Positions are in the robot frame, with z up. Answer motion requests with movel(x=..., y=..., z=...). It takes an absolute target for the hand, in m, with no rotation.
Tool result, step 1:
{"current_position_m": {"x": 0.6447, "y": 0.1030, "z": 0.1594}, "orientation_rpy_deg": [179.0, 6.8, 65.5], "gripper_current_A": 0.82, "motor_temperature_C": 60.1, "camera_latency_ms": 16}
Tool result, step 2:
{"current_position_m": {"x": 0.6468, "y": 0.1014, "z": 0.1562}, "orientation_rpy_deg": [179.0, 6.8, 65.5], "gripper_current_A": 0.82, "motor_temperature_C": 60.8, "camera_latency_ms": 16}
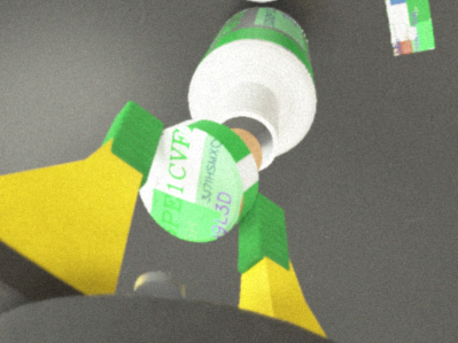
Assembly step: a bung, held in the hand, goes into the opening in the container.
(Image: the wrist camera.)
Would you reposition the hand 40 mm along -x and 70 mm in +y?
movel(x=0.6068, y=0.1714, z=0.1562)

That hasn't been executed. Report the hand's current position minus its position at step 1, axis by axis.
{"x": 0.0021, "y": -0.0016, "z": -0.0032}

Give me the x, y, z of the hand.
{"x": 0.6468, "y": 0.1014, "z": 0.1562}
